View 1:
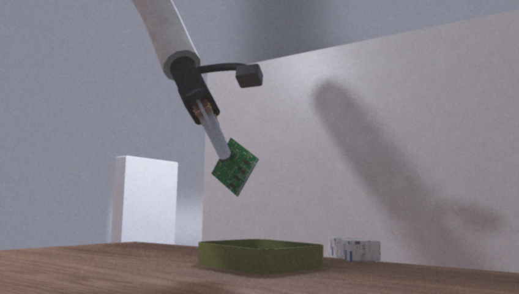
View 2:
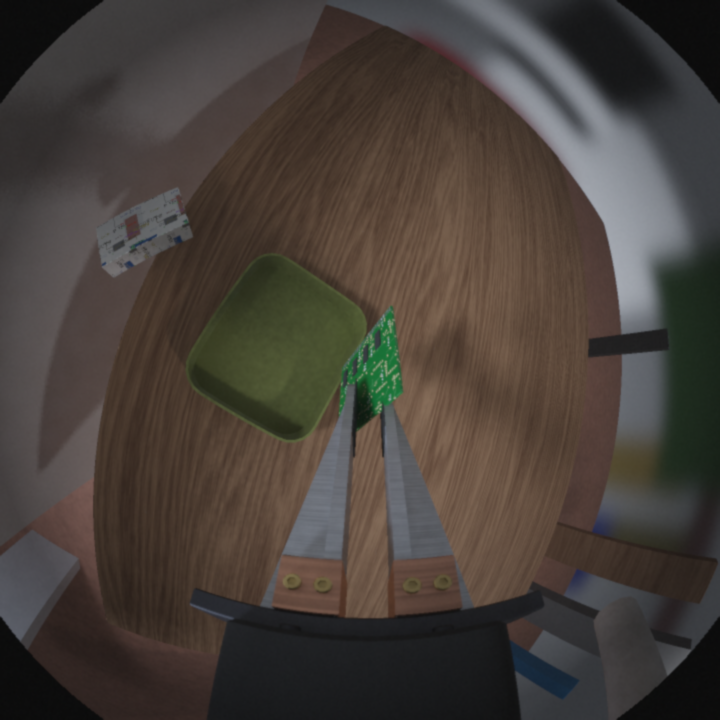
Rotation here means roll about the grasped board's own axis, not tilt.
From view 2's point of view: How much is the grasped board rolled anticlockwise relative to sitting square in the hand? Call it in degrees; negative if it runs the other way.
-30

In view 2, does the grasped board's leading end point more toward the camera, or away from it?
Away
